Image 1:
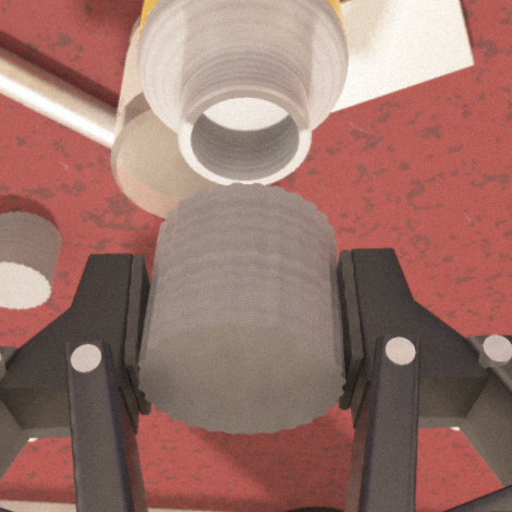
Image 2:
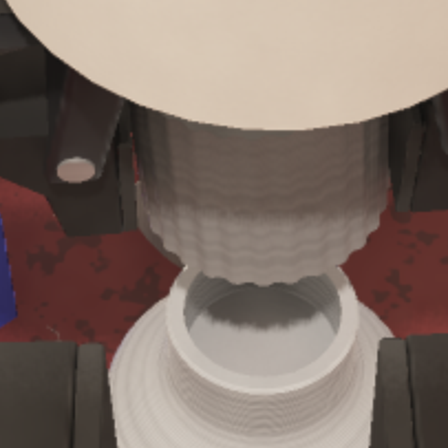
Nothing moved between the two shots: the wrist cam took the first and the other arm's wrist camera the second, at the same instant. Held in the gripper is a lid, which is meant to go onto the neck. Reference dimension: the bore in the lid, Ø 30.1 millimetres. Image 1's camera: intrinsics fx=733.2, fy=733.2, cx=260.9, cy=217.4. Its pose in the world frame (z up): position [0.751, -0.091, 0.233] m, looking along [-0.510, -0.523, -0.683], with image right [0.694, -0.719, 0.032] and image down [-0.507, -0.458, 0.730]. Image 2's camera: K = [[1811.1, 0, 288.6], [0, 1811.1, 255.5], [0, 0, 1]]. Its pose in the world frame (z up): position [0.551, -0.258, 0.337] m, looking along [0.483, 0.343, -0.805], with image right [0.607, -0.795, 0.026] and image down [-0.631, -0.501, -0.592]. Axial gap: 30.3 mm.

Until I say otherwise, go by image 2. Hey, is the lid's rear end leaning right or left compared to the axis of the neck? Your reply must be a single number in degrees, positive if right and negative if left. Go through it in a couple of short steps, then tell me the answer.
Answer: Leading end at [265, 185]
10 mm back along its center line: [262, 138]
If it were straight, that would be at [266, 138]
The difference has a component of 4.2 px left
At about 7.52 px/mm, that's 4.2 / 7.52 = 0.6 mm
Its rear end leans asin(0.6 / 10) = 3° that way, so its leading end points right
=> -3
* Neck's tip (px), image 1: [245, 141]
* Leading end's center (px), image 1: [247, 246]
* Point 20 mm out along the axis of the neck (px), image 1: [246, 207]
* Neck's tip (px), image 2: [262, 309]
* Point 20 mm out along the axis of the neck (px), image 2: [264, 229]
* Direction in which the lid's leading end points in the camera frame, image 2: [0.03, 0.60, 0.80]
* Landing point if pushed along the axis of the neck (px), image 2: [262, 310]
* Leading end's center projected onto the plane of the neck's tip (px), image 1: [244, 142]

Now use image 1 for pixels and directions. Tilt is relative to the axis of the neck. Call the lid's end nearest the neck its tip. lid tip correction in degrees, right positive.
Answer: -3

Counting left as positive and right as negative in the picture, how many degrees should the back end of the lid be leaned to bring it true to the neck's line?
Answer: -3°
